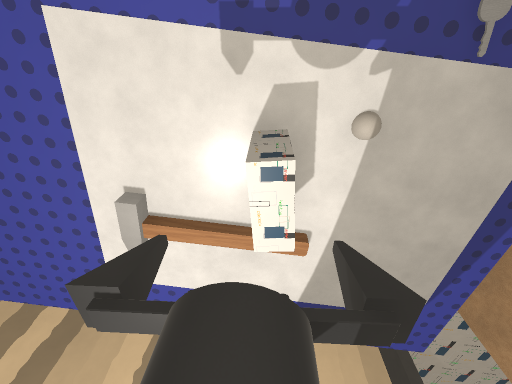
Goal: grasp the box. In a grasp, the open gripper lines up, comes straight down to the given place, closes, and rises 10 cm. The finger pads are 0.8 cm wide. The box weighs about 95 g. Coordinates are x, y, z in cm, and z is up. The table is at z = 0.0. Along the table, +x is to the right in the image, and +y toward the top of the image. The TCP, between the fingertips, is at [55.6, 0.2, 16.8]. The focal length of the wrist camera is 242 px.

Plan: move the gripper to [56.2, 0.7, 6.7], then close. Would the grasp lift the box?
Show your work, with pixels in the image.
Open fingertips: [210, 168] and [315, 170]
Their height above the table: 6.7 cm
Way in: clear.
The fingers overlap it by 3.2 cm from their tips.
Width at the pads: 4.3 cm
Once gripped, the pads press on it head-on.
Weight: about 95 g
Center of mass: [272, 186], 2.7 cm horizontally from the middle of where it's gripped
The pads can hold that.
Answer: Yes.

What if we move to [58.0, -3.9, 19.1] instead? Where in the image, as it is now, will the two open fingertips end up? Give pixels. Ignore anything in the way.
[203, 317] and [372, 325]

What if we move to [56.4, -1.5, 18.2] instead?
[175, 277] and [347, 285]

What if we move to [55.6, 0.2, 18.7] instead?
[153, 262] and [340, 269]

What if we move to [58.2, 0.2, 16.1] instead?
[210, 233] and [372, 238]

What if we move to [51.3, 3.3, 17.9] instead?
[66, 202] and [259, 208]

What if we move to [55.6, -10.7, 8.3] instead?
[211, 265] and [301, 269]

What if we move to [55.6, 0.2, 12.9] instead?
[186, 206] and [321, 209]
